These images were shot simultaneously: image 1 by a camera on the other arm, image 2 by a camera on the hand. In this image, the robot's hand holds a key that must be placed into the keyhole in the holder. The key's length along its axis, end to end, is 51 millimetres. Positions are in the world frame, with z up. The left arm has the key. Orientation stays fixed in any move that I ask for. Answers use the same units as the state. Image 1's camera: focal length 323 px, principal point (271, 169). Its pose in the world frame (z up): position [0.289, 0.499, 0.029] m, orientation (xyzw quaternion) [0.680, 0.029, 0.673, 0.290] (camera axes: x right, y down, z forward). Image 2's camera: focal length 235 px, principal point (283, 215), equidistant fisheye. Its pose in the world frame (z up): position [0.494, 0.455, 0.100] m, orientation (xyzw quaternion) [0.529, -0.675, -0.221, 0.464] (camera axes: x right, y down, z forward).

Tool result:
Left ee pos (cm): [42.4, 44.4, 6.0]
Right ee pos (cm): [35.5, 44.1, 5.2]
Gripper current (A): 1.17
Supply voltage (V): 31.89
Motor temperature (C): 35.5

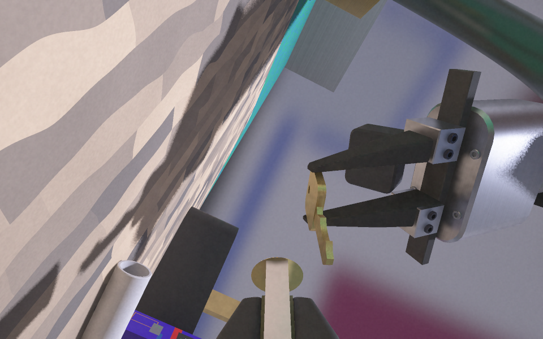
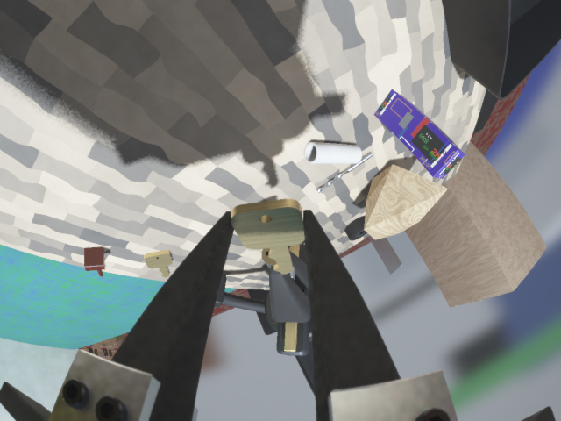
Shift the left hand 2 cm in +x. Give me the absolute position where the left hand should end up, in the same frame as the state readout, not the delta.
[44.4, 44.4, 6.0]

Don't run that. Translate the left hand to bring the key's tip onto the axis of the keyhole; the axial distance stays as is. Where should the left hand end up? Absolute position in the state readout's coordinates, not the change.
[42.1, 44.5, 4.0]
